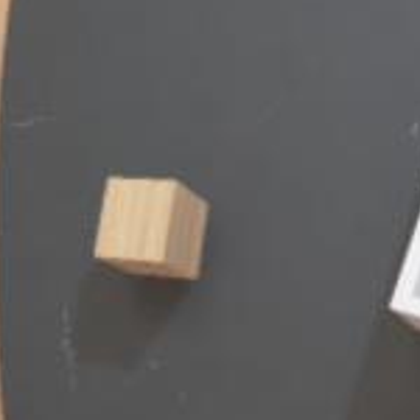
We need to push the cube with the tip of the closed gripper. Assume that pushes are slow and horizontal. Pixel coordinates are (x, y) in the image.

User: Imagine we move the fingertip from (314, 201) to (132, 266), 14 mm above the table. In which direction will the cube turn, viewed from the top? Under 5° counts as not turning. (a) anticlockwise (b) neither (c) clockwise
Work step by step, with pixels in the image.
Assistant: In the image, it goes mostly left.
The center of mass is at (152, 229).
The push's line passes below the center of mass.
Pushing left, below the center of mass, turns it clockwise.
Answer: c
